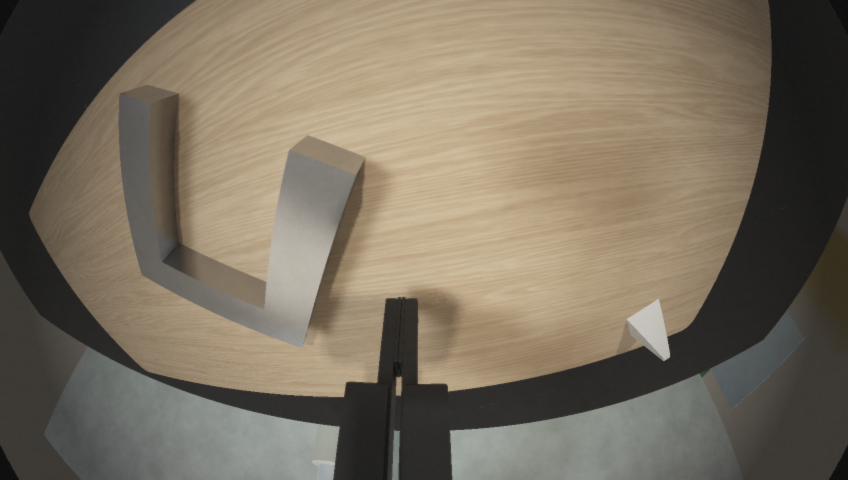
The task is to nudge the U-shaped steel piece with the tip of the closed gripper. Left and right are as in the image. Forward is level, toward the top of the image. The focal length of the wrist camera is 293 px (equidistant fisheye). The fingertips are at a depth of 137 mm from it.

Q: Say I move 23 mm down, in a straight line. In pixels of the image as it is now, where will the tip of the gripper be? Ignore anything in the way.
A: [404, 274]

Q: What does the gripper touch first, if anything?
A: The table
